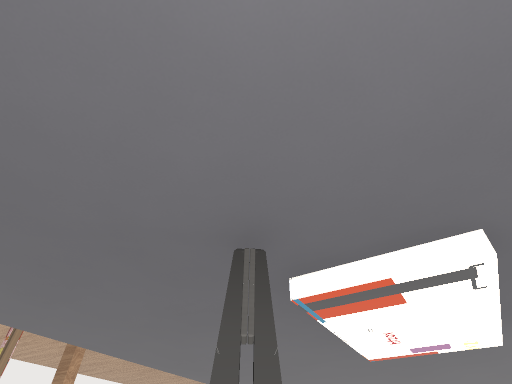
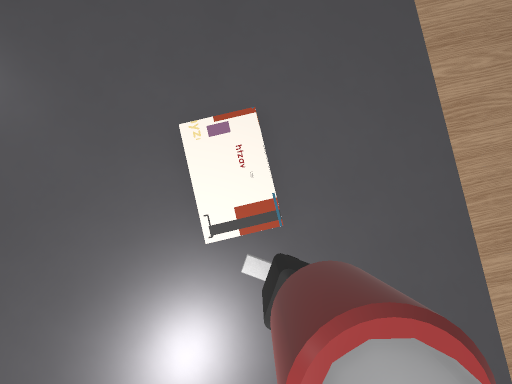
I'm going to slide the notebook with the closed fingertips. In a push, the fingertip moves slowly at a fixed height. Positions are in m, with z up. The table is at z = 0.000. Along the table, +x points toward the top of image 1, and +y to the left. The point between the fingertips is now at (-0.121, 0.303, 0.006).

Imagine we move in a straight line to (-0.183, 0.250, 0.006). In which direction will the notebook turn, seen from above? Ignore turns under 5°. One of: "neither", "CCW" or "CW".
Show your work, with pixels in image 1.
The push goes from (249, 253) to (345, 311).
In image 1, it goes mostly right.
The center of mass is at (408, 316).
The push's line passes below the center of mass.
Pushing right, below the center of mass, turns it counterclockwise.
Answer: CCW

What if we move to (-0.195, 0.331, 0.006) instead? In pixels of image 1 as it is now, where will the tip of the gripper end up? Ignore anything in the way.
(204, 317)

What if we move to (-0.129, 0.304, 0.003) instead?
(246, 257)

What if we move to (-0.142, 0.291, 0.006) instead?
(276, 277)
